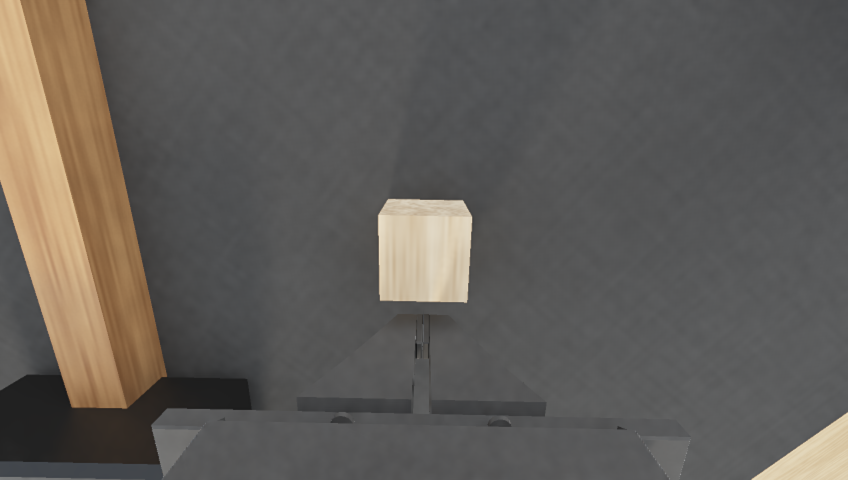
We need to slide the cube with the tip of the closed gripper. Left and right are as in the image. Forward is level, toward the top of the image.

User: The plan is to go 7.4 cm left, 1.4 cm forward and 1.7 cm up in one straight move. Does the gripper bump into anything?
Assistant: No.
